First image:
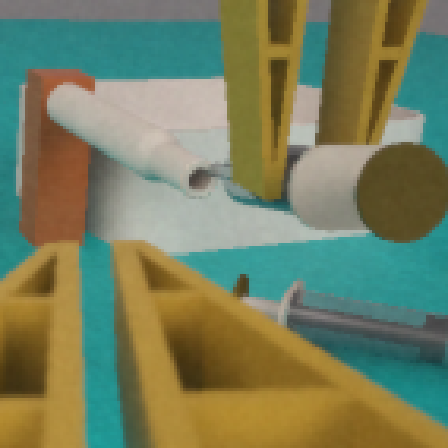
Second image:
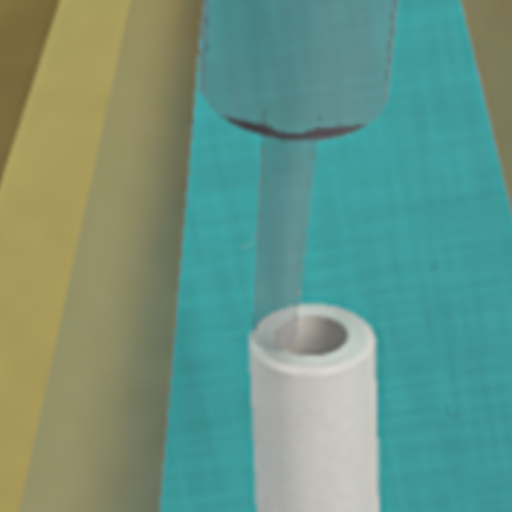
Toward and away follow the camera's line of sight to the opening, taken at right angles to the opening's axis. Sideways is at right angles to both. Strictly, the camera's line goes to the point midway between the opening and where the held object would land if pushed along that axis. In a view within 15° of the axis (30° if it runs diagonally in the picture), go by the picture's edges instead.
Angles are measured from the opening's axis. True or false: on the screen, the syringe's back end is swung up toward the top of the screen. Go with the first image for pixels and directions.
True
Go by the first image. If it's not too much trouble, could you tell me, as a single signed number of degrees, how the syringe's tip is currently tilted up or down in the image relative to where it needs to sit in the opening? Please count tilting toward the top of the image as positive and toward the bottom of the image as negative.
-6.7°
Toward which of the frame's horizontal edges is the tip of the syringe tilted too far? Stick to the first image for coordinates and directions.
Toward the bottom edge
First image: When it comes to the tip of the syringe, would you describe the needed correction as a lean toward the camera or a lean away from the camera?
Toward
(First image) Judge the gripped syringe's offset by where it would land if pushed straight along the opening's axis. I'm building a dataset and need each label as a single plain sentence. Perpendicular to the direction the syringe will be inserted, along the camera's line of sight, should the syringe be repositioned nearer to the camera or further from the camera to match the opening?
It should be repositioned nearer to the camera.
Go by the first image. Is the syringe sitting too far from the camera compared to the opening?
Yes
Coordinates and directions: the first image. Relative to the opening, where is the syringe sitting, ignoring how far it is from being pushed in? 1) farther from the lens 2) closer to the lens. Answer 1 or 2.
1
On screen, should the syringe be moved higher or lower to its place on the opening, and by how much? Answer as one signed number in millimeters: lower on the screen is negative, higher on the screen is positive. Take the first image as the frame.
-4 mm
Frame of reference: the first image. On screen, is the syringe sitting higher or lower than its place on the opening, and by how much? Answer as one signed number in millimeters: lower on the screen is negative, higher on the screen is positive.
+4 mm
